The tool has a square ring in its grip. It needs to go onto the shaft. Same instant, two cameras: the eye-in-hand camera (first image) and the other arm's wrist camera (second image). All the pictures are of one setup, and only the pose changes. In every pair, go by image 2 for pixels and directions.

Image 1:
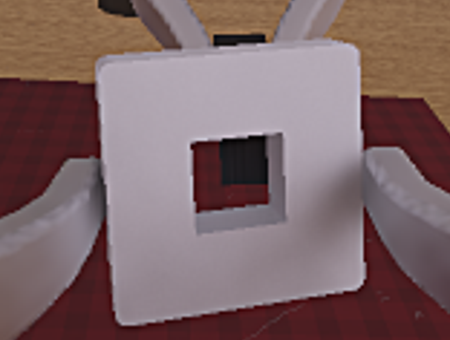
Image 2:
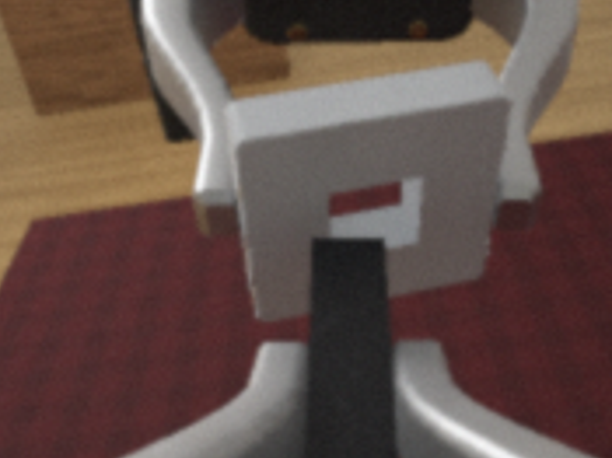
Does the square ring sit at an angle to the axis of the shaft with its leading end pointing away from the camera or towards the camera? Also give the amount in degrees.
Away, 3°

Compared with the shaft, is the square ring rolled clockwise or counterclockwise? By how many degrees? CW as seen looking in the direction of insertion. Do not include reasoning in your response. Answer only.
0°

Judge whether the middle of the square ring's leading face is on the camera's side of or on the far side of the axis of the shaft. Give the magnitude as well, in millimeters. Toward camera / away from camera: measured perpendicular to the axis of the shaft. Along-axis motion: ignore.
Camera's side, 1 mm

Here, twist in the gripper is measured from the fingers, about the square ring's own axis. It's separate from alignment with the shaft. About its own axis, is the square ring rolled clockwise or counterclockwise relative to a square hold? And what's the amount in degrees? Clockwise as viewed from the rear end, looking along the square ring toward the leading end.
0°
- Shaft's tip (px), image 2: (348, 263)
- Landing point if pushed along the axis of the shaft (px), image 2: (377, 257)
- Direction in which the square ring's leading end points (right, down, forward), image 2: [0.24, 0.69, -0.68]

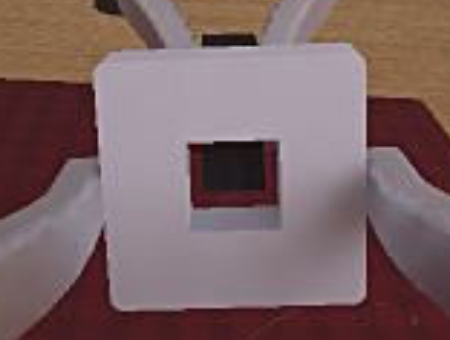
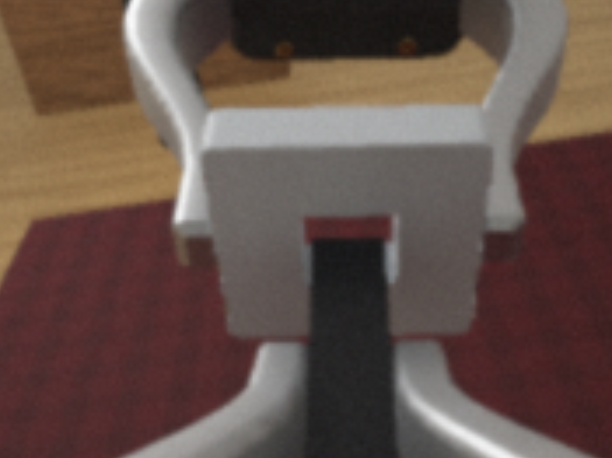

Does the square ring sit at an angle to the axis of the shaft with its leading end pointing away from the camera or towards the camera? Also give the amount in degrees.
0°

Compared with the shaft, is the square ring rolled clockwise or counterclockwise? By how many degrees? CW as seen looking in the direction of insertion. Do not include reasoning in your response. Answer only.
0°

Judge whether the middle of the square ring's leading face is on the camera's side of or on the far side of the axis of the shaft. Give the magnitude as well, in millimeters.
0 mm

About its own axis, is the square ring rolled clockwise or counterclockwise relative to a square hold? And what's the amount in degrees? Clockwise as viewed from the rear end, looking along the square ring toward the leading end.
0°
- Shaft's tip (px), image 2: (348, 263)
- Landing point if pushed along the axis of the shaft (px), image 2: (349, 263)
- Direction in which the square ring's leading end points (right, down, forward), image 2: [0.01, 0.68, -0.74]

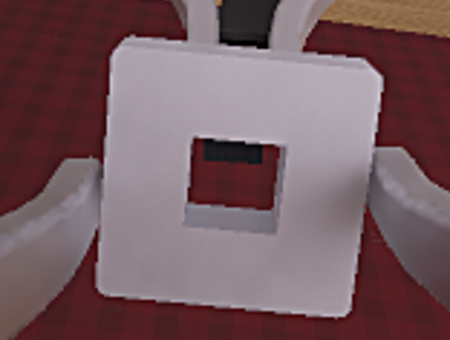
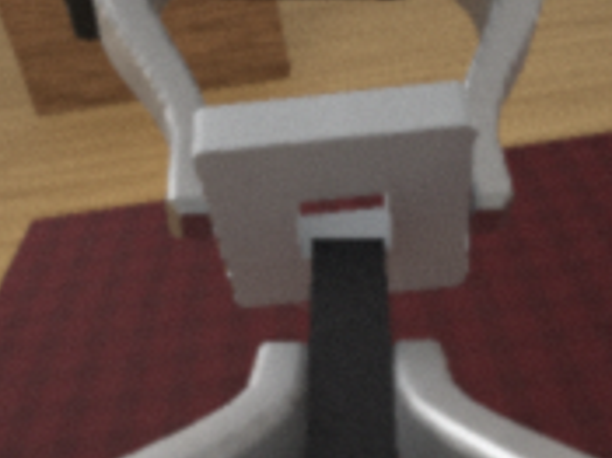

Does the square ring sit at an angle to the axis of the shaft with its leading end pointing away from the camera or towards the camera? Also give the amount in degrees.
Away, 8°

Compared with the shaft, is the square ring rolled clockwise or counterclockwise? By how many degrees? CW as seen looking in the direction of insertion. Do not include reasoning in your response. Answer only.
Clockwise, 3°

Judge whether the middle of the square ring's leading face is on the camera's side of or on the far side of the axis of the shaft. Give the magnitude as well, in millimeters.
Far side, 1 mm

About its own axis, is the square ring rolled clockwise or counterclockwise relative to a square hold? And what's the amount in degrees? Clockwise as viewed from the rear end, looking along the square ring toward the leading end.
Clockwise, 8°
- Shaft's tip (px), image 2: (348, 263)
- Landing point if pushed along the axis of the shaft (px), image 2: (344, 268)
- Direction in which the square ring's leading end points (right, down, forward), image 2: [0.08, 0.78, -0.63]
